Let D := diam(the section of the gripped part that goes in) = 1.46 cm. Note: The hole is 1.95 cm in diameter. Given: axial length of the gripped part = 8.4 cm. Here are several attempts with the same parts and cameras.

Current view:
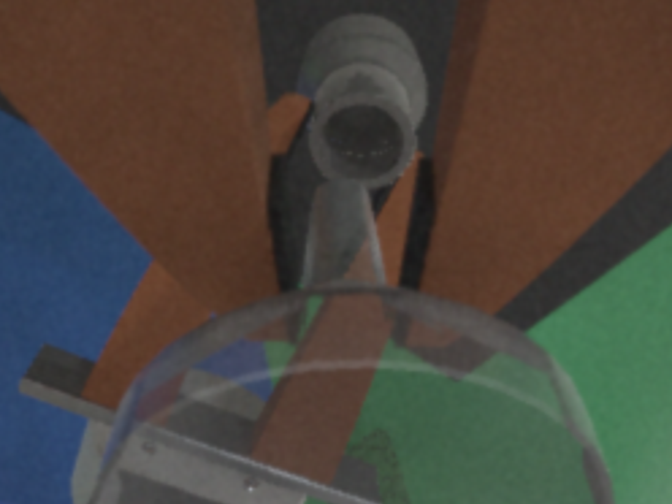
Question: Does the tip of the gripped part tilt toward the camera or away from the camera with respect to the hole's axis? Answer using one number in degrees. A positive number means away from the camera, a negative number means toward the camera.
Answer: 0
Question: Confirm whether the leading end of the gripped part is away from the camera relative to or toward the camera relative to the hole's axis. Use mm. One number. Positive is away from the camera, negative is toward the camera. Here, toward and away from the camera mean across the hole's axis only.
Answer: 4.1
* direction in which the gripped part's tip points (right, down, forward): [-0.02, -0.71, 0.70]

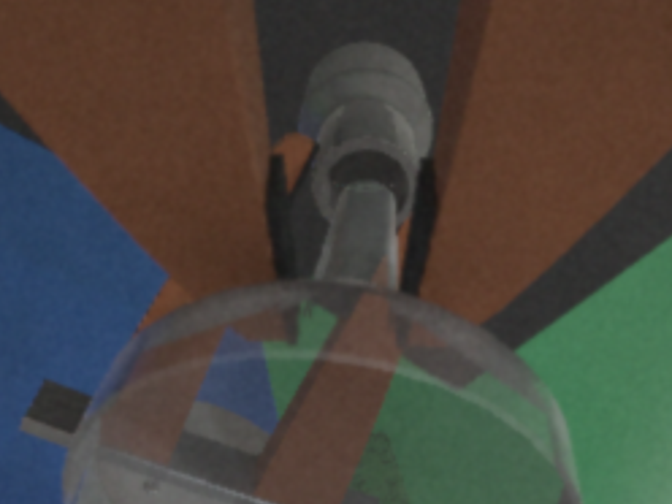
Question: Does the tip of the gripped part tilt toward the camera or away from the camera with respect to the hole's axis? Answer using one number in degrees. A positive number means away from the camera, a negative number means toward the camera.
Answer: 1
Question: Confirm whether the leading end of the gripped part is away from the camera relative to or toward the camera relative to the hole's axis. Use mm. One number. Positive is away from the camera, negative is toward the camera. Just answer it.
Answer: -3.6
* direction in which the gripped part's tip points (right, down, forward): [0.09, -0.70, 0.71]

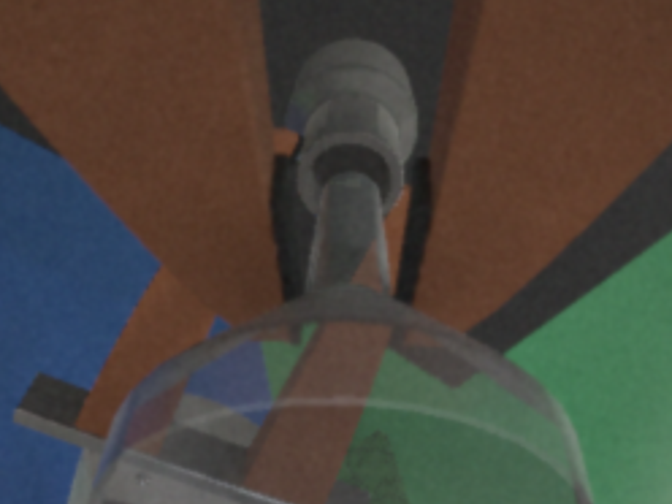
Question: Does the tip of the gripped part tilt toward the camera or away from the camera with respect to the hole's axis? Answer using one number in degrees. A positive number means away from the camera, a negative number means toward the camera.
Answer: -3
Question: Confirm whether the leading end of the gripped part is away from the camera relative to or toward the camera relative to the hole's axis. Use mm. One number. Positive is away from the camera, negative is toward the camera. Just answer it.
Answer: -5.3
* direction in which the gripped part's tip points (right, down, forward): [0.02, -0.74, 0.67]

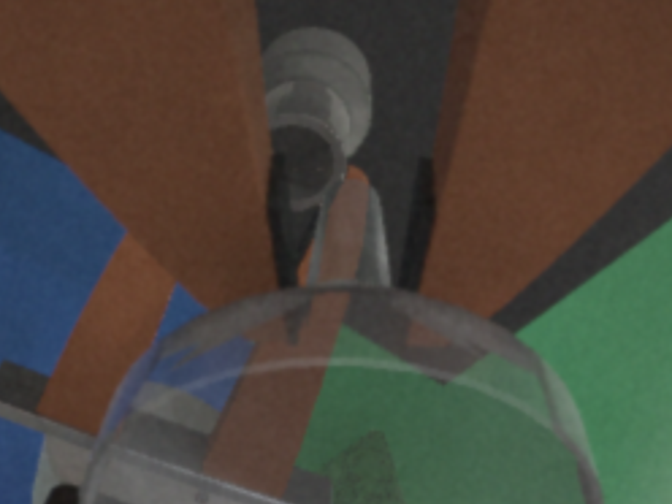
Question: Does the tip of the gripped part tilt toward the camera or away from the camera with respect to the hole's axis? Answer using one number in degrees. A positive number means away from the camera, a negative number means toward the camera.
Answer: 0
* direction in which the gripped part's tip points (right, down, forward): [0.02, -0.71, 0.71]
